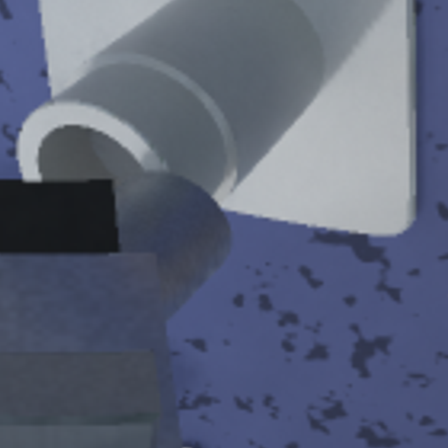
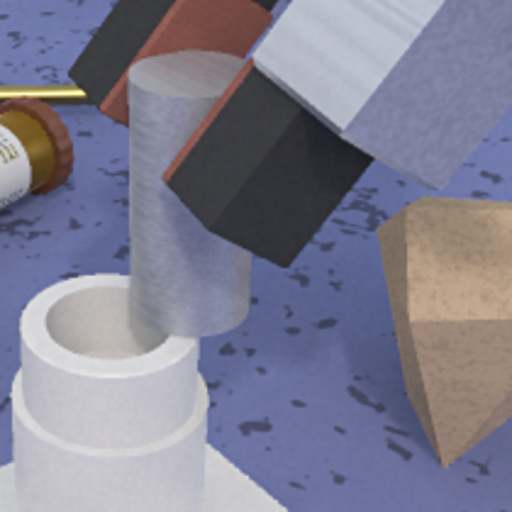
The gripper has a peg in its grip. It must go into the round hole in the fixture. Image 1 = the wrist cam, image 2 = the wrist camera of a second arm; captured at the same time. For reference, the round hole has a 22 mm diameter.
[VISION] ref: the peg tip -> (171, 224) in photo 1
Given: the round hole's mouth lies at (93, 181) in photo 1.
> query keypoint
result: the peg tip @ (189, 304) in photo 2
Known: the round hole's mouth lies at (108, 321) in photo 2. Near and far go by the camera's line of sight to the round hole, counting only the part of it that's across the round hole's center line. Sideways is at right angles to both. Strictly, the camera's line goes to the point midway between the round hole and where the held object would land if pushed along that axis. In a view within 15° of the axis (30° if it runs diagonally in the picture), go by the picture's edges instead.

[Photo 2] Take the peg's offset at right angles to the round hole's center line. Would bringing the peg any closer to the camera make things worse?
No
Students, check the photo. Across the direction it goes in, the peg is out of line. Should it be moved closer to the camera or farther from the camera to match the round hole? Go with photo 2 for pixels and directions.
Closer
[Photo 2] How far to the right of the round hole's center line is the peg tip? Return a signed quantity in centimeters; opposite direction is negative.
1.37
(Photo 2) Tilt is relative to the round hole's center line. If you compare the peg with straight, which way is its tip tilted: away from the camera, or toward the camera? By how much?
Toward the camera, 1.6 degrees
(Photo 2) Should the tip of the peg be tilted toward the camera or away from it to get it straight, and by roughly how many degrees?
Away from the camera, 1.6°
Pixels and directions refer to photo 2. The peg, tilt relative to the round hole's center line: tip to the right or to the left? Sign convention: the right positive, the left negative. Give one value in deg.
1.0
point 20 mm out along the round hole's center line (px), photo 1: (13, 244)
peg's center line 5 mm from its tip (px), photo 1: (154, 240)
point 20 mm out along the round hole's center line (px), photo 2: (108, 220)
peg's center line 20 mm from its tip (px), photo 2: (190, 202)
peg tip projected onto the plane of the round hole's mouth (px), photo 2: (189, 306)
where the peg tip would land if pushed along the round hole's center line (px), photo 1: (173, 222)
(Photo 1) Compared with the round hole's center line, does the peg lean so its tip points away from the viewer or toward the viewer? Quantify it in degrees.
1.5 degrees away
